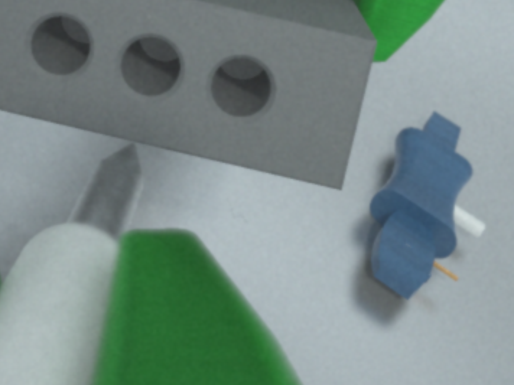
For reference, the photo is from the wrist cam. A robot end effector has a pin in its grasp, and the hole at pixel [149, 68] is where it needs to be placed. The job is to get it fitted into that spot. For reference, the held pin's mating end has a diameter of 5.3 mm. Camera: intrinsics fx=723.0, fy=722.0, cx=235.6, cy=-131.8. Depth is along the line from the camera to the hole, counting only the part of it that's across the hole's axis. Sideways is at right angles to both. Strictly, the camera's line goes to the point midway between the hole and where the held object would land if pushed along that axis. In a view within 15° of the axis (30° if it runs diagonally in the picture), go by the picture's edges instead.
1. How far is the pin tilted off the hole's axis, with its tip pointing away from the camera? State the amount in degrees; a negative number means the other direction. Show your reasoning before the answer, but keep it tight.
If it were straight, the pin would be seen about 25° from end-on
It's seen about 27° from end-on
Its rear end leans 27 - 25 = 2° away from the camera, so its tip points toward the camera
Answer: -2

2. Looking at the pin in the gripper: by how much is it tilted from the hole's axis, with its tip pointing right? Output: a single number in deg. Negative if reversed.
1

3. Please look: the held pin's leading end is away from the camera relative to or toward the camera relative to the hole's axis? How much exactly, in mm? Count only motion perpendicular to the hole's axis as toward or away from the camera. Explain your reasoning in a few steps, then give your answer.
Tip at [132, 146], hole at [149, 68]
Gap along the axis ≈ 12.3 mm
Pushed straight in, it lands at [148, 105]
Its miss has a component of 34.3 px away from the camera
Scale that way ≈ 7.65 px/mm
Offset = 34.3 / 7.65 = 4.5 mm
Answer: Away, 4.5 mm

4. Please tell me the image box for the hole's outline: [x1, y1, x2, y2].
[119, 38, 179, 97]

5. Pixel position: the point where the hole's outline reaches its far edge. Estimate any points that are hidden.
[138, 95]

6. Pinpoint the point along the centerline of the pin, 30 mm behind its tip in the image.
[49, 337]

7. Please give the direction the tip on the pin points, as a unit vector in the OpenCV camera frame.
[0.05, -0.06, 1.00]
